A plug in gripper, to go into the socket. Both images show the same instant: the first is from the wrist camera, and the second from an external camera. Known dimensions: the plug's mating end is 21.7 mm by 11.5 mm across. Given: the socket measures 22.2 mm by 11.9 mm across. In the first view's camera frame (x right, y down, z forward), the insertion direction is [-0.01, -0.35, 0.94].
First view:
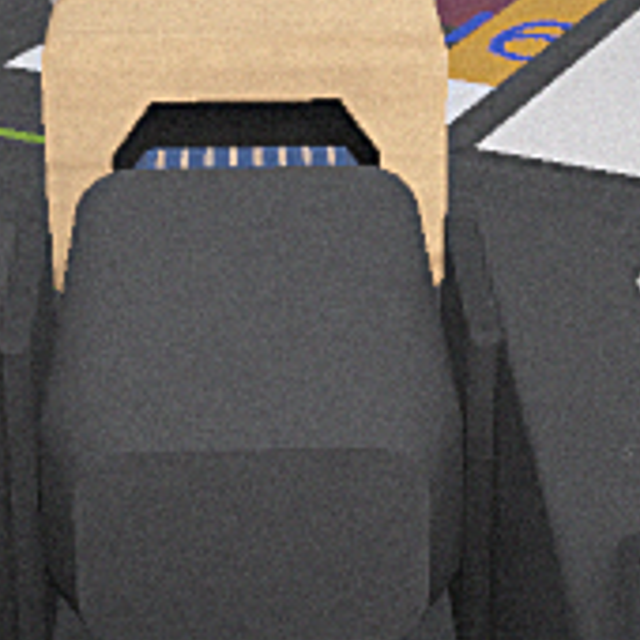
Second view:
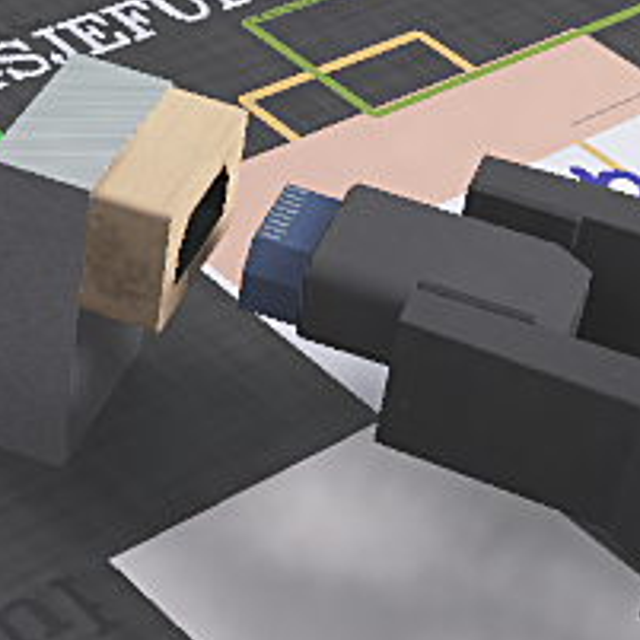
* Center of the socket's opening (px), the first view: (246, 167)
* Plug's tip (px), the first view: (246, 215)
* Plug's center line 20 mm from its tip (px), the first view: (248, 329)
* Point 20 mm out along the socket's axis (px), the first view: (247, 269)
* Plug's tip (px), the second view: (265, 238)
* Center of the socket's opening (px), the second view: (203, 219)
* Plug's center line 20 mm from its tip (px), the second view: (388, 278)
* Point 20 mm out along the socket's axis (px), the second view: (325, 258)
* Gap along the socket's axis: 10 mm
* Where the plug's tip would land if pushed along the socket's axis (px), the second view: (203, 219)
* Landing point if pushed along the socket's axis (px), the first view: (246, 166)

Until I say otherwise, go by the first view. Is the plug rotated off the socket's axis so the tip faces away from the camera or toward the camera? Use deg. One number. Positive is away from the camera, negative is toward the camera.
0

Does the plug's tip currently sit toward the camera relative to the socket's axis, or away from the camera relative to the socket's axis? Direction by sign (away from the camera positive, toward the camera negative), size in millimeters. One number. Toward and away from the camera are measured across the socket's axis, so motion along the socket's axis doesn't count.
0

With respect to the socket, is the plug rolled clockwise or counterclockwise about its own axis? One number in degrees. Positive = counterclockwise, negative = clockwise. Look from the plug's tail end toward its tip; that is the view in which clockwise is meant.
0

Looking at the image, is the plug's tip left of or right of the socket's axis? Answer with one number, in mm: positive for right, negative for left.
0
